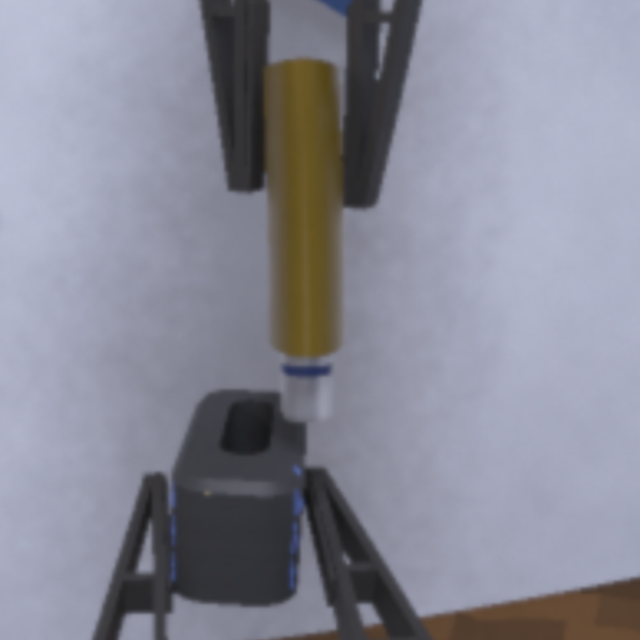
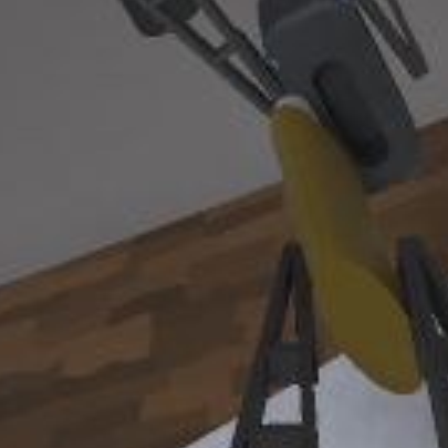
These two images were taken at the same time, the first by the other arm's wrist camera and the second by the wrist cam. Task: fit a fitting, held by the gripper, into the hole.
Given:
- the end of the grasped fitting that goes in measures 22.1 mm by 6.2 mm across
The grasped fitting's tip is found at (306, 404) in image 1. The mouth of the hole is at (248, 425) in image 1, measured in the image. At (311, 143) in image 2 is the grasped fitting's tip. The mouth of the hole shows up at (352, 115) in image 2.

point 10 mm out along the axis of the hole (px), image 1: (250, 353)
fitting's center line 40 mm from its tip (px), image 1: (302, 97)
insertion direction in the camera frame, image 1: [0.02, 0.96, 0.29]
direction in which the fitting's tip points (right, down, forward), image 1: [0.04, 0.98, 0.18]
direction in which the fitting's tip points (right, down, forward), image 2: [-0.11, -0.55, 0.83]
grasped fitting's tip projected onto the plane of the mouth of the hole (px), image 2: (308, 132)
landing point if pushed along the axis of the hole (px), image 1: (305, 429)

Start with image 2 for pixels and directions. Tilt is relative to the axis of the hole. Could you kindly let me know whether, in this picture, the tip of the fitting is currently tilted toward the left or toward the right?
The tip is tilted toward the left.

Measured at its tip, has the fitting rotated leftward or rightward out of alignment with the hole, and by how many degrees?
Leftward, 3°

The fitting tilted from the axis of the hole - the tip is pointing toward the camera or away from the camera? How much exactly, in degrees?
toward, 5°

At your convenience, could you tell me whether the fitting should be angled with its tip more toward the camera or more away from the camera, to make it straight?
Away

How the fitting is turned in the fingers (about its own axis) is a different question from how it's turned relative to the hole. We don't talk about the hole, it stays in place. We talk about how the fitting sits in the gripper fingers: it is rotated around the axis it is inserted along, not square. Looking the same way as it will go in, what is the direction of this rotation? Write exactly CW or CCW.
CCW

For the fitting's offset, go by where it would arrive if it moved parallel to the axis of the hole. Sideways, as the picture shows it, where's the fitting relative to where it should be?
Too far left

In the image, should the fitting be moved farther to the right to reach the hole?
Yes
